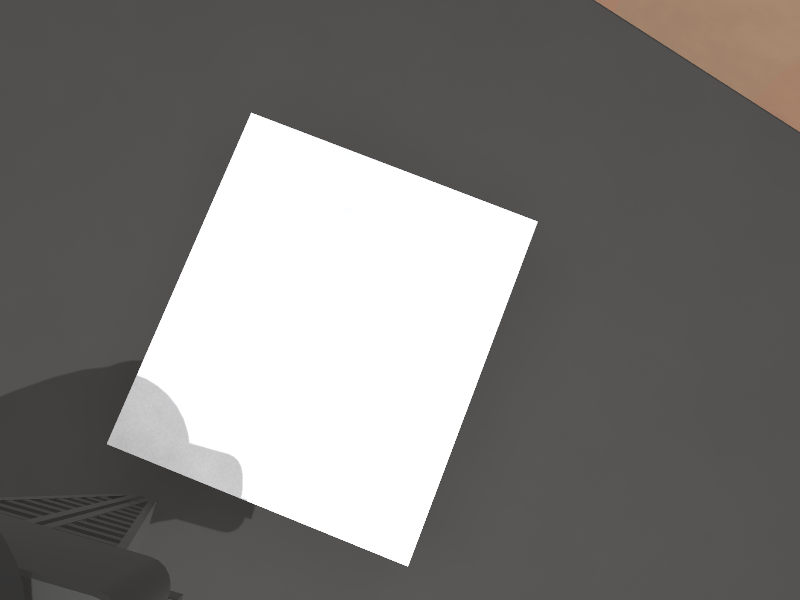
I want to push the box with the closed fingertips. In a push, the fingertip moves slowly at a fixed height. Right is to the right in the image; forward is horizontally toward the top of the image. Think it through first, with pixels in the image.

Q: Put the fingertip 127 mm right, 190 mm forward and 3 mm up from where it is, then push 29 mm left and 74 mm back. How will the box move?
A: Center of mass: (330, 334)
Path: (429, 94) to (366, 250)
The line of the push goes through the center of mass.
That leaves almost no lever to turn it.
Answer: It slides along with almost no turn.
